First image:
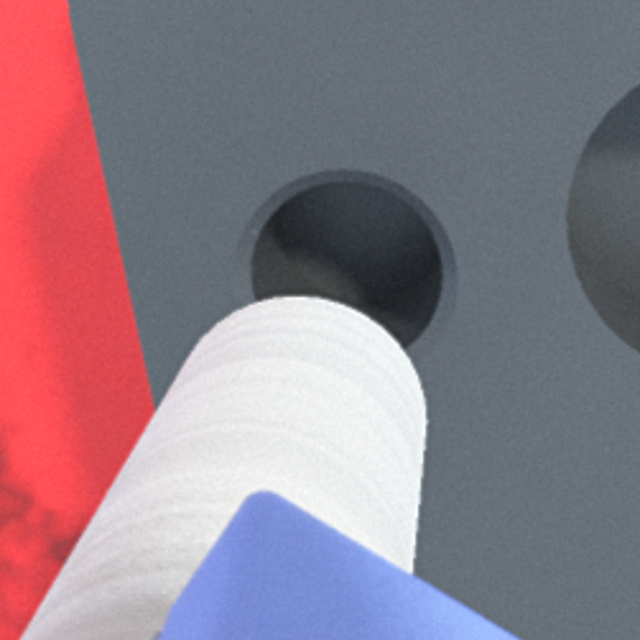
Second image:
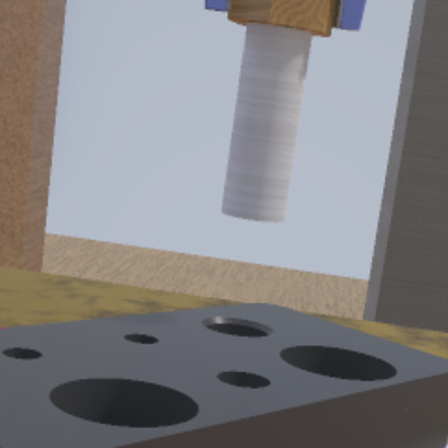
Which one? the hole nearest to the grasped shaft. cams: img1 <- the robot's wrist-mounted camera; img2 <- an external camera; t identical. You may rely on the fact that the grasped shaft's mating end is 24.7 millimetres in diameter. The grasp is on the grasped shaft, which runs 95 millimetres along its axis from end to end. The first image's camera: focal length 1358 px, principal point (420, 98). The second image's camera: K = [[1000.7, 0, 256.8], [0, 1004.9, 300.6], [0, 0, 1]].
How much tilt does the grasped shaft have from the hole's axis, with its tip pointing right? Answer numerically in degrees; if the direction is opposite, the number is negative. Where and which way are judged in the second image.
-1

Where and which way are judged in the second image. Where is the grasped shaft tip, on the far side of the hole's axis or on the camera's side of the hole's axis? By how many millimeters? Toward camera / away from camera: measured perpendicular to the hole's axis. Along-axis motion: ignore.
0.0 mm

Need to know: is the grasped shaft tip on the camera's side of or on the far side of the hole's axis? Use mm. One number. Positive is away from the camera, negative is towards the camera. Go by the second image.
0.0
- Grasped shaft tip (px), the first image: (299, 419)
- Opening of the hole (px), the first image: (344, 280)
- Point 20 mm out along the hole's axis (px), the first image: (327, 333)
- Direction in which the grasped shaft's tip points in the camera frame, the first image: [0.04, -0.17, 0.99]
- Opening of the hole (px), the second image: (237, 326)
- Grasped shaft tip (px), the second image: (252, 216)
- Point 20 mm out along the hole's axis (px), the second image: (244, 277)
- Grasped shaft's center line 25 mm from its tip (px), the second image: (261, 151)
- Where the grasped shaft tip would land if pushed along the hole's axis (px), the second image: (237, 326)
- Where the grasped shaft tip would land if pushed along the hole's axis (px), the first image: (344, 280)

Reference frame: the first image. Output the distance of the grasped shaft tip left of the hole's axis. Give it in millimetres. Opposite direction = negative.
0.0
